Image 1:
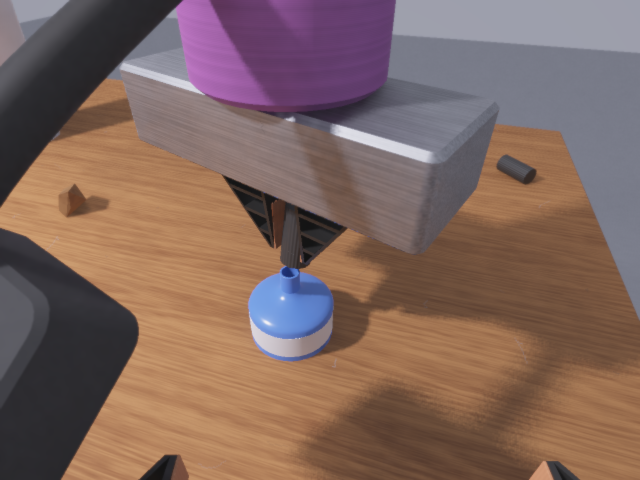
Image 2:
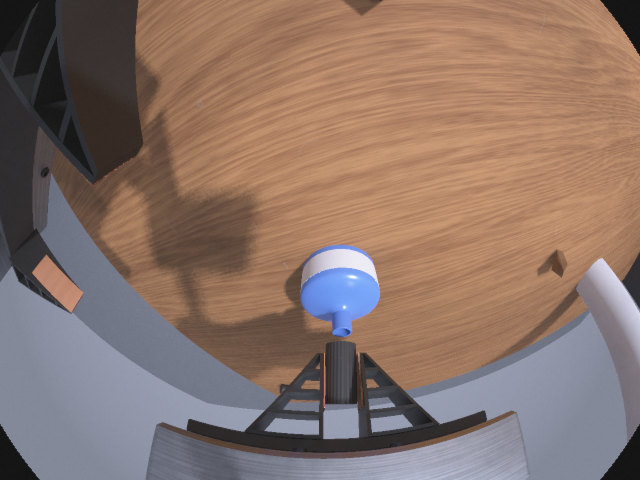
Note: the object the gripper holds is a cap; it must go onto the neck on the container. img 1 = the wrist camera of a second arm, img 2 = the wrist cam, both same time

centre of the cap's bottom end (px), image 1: [295, 260]
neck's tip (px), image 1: [289, 271]
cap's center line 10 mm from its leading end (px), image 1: [297, 243]
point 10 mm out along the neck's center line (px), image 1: [289, 256]
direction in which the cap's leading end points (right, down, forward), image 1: [-0.13, 0.85, 0.50]
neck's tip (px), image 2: [342, 332]
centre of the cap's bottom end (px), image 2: [340, 345]
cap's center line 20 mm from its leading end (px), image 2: [340, 382]
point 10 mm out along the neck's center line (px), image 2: [343, 349]
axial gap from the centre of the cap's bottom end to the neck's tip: 6 mm
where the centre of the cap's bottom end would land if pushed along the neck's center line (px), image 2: [340, 336]
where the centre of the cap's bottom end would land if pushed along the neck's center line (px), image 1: [295, 268]
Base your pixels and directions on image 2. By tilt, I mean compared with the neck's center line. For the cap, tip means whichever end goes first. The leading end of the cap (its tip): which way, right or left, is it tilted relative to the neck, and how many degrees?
Right, 2°
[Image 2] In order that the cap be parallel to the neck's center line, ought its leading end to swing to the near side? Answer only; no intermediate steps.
no
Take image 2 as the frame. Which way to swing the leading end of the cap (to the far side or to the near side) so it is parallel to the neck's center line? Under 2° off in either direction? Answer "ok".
far side
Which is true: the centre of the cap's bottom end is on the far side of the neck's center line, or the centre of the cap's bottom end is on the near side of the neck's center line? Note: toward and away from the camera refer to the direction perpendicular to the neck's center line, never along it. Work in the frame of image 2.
far side
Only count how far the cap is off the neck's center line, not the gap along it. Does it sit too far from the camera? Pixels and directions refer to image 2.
Yes.
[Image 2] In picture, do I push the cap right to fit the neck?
Yes
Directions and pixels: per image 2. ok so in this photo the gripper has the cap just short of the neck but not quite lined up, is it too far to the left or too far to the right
too far to the left
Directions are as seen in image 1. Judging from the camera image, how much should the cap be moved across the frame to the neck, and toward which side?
3 mm toward the left
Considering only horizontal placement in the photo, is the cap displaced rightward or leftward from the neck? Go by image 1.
It's displaced rightward.
